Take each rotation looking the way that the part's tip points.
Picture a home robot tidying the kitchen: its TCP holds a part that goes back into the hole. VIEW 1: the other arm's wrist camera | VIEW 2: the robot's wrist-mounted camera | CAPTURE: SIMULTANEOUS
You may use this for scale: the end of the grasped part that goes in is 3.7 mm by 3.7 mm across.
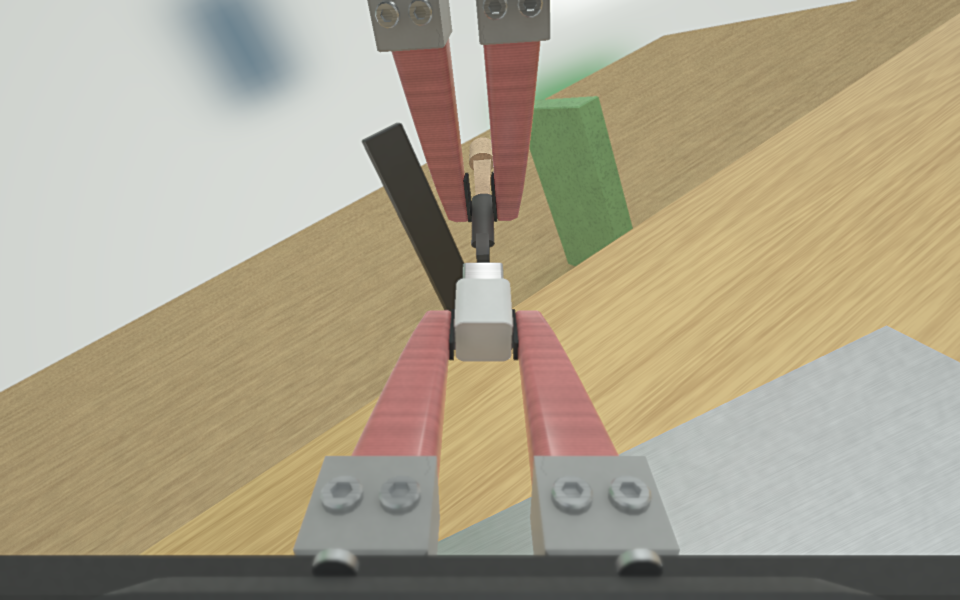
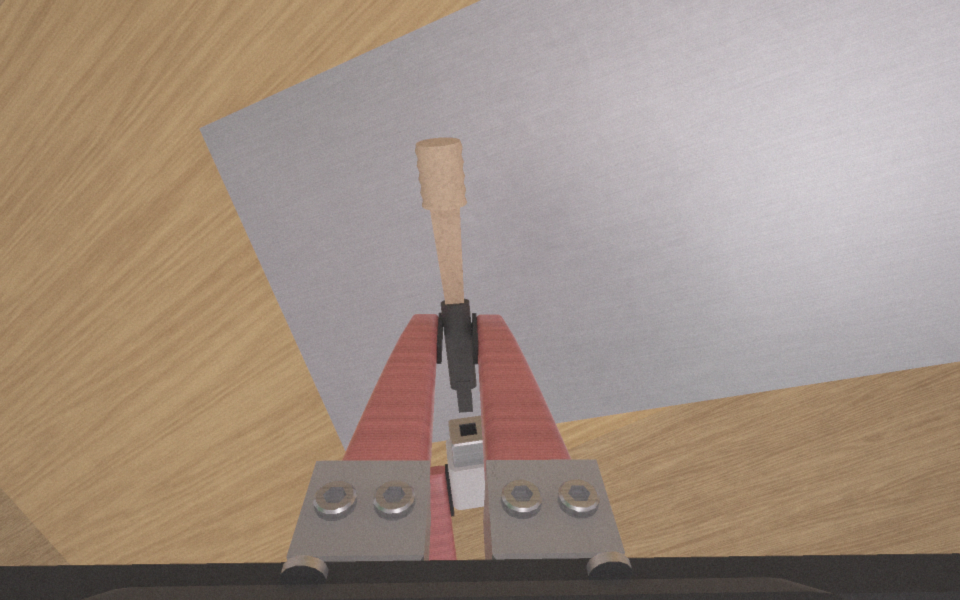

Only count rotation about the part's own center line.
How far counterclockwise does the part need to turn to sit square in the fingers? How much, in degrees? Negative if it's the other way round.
0
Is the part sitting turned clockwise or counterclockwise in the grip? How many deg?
0 deg
